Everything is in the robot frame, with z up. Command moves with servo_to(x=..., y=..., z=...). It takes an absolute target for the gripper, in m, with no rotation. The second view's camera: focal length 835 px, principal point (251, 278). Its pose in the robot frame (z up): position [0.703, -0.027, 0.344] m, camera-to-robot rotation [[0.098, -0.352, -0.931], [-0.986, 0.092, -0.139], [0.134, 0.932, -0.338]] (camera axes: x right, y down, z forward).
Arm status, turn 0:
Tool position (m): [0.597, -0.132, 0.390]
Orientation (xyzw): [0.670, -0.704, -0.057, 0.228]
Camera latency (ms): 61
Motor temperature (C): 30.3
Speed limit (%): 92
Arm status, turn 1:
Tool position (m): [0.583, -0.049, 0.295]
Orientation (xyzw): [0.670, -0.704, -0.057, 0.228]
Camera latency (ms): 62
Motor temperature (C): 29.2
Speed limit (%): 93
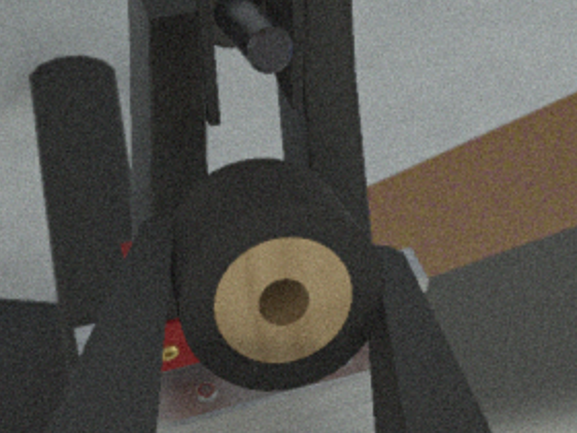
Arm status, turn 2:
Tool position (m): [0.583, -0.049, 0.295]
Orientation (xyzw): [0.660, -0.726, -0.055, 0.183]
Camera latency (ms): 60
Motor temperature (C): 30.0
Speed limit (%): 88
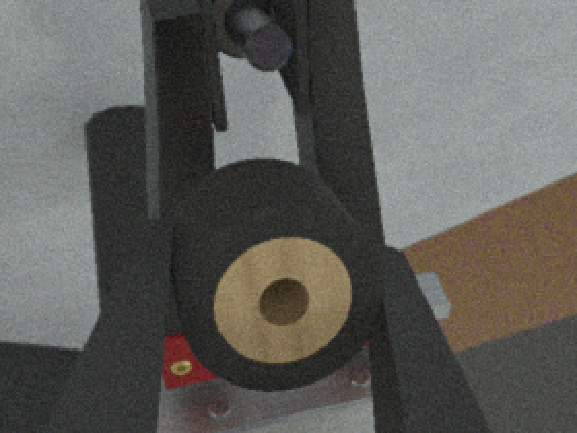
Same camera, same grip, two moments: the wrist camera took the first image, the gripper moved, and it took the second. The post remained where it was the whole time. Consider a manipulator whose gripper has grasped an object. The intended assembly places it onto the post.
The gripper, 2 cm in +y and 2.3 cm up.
servo_to(x=0.583, y=-0.029, z=0.318)
